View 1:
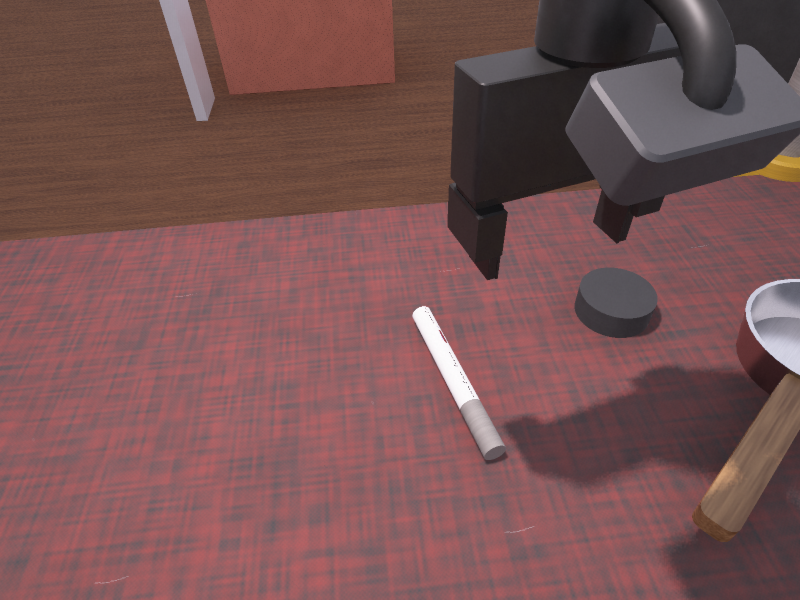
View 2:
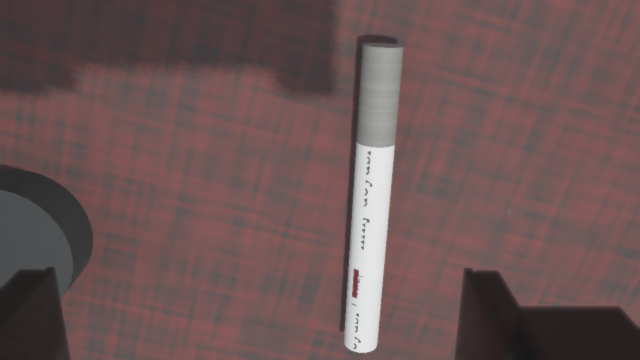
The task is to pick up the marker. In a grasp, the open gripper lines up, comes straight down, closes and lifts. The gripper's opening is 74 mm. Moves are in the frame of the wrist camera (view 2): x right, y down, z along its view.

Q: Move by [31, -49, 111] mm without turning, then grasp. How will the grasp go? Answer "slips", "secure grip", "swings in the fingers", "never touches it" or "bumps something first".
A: never touches it

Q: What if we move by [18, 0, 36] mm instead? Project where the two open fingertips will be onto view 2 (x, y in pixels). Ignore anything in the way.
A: [201, 283] and [494, 283]
